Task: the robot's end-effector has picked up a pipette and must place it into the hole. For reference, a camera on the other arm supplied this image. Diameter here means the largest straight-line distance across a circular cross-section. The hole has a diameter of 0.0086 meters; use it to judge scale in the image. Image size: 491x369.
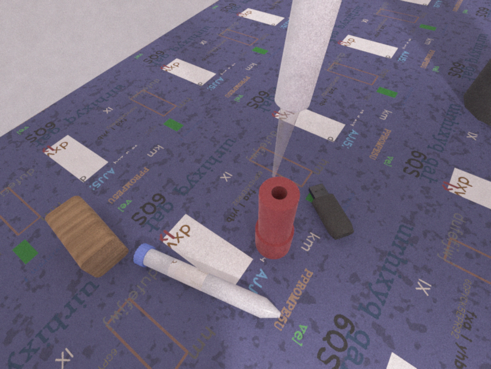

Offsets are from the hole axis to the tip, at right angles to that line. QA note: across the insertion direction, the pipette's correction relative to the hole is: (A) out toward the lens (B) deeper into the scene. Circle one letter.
A
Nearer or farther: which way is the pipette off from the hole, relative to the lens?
Farther
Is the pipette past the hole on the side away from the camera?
Yes
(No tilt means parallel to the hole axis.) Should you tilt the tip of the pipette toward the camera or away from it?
away
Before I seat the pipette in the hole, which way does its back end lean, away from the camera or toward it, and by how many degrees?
Away from the camera, by 4.7 degrees.
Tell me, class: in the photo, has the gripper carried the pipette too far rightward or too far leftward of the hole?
It has carried it too far leftward.
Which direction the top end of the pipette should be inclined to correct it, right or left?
It should be inclined to the left.
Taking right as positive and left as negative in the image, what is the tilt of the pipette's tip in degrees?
-5.6°
